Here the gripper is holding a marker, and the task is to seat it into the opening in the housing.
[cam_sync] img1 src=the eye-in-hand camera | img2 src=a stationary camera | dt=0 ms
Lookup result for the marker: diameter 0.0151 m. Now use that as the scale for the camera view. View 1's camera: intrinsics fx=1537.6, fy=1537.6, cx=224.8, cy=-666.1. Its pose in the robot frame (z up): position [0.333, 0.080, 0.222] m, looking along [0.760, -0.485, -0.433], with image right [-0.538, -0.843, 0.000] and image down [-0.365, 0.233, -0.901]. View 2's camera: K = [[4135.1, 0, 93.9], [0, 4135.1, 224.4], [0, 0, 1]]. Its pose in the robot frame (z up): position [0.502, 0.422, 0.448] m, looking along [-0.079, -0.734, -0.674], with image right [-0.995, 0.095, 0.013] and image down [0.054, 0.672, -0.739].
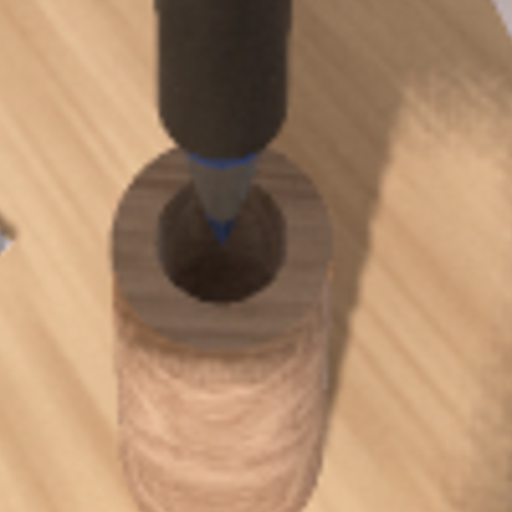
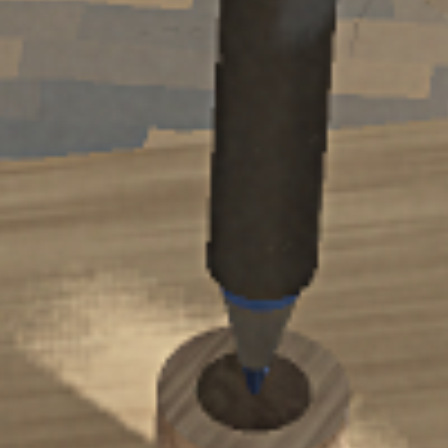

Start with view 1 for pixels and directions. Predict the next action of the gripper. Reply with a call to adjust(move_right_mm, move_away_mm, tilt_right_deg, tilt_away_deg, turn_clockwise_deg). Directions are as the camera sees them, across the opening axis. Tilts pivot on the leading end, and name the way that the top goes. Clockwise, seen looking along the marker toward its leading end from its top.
adjust(0.0, 0.0, 0, 0, 0)
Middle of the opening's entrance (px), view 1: (221, 237)
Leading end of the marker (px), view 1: (221, 236)
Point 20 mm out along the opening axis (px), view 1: (221, 126)
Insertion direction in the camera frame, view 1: [0.00, 0.90, 0.43]
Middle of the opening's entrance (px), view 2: (253, 390)
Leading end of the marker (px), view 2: (253, 389)
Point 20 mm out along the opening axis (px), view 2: (259, 286)
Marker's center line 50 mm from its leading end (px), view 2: (270, 119)
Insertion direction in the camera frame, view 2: [-0.01, 0.74, 0.67]
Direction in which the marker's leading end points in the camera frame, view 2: [-0.02, 0.74, 0.67]
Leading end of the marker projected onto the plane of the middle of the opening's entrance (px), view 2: (253, 390)
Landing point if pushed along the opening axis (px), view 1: (221, 237)
